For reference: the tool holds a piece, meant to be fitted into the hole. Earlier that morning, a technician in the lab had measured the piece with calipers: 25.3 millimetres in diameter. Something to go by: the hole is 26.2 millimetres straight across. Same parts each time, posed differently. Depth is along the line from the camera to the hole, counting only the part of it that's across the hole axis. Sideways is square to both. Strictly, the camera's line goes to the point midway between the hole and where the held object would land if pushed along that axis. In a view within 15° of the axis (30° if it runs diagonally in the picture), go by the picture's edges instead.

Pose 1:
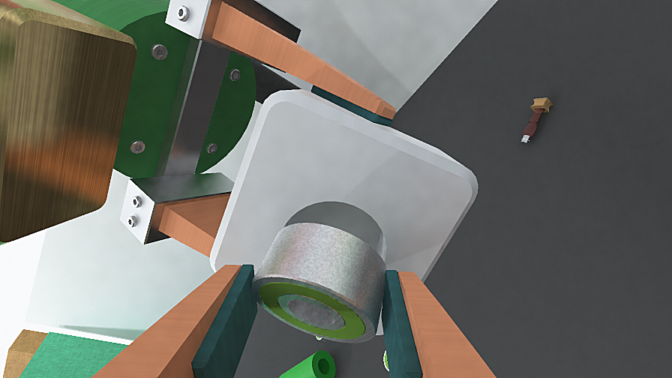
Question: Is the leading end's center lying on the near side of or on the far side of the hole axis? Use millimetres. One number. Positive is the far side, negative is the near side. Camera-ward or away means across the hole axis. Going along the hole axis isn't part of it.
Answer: -2.0
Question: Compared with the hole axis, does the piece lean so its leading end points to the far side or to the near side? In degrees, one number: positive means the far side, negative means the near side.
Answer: -28
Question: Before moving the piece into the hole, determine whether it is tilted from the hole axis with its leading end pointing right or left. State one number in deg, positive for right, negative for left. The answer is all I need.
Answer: 13
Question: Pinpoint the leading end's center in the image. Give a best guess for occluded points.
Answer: x=329, y=261
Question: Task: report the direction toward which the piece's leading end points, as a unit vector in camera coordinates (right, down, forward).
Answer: [0.29, -0.66, 0.69]

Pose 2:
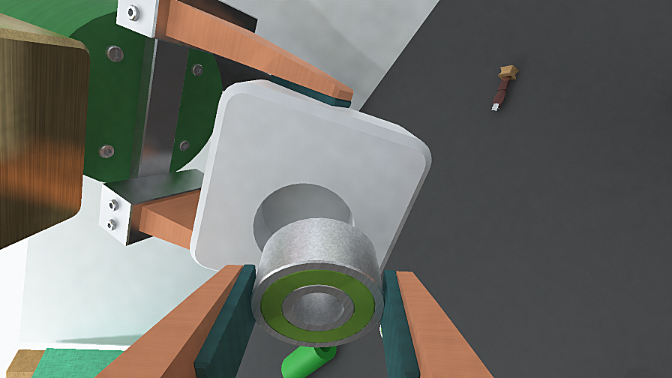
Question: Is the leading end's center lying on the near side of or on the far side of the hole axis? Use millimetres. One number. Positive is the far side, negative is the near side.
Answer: 0.8
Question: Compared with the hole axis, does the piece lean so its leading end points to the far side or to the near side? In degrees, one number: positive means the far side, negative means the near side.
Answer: -11
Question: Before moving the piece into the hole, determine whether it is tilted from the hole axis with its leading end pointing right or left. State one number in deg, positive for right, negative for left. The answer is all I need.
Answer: 0
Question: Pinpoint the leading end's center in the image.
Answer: x=319, y=263
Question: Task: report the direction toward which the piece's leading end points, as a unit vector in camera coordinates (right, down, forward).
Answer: [-0.02, -0.50, 0.86]

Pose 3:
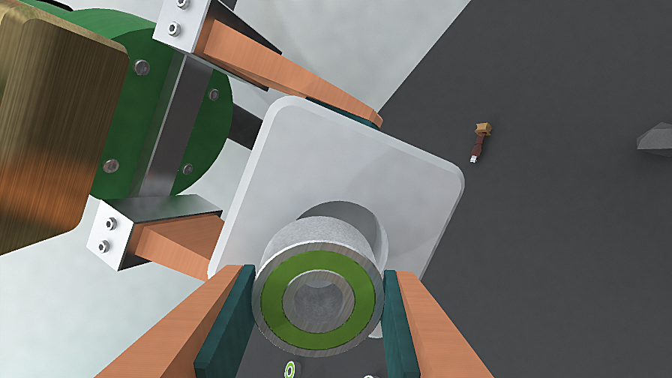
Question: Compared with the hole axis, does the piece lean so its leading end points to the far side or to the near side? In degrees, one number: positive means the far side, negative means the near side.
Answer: -3
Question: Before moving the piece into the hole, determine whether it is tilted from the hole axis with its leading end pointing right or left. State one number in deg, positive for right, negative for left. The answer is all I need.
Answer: 4
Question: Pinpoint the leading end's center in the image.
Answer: x=318, y=269
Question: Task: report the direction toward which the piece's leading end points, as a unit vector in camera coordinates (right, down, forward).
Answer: [-0.06, -0.24, 0.97]

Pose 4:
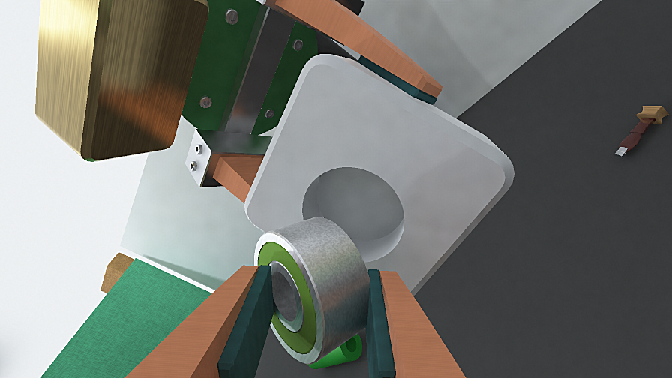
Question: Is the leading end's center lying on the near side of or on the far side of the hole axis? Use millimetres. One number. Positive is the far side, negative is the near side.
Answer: 7.3
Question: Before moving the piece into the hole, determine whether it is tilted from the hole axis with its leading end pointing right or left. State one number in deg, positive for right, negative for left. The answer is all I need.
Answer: 32
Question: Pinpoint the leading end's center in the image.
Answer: x=329, y=274
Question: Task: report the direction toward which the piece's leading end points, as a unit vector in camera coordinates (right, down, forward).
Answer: [0.76, -0.15, 0.63]

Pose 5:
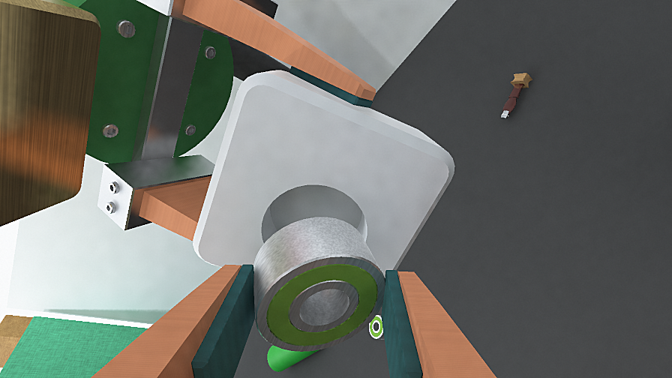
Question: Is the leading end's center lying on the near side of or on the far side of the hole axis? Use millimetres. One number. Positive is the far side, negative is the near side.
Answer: 2.1
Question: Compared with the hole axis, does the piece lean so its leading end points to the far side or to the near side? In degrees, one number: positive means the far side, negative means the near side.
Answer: -5
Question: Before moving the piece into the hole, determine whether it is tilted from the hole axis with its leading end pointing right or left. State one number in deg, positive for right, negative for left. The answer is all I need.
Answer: -15
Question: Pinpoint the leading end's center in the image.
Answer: x=312, y=264
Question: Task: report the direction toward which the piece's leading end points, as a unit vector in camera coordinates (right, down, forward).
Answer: [-0.27, -0.45, 0.85]

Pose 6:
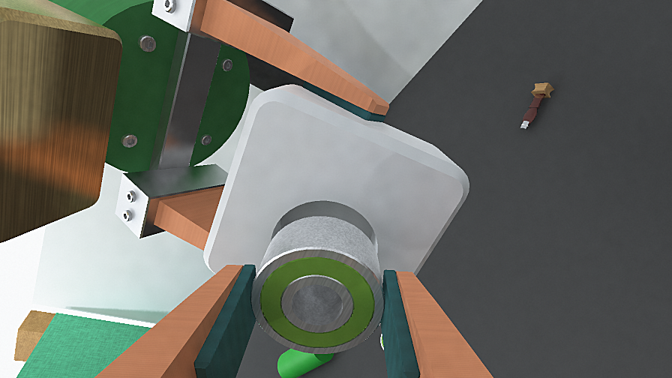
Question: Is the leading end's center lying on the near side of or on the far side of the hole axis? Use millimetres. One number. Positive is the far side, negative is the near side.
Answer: 0.0
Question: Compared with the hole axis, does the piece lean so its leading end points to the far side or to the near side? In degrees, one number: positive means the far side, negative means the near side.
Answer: 0
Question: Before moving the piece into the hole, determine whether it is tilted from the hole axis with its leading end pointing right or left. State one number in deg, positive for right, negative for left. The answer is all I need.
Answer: 0
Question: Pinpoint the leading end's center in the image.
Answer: x=321, y=266
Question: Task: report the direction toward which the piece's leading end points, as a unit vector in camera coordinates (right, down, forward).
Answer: [0.03, -0.34, 0.94]
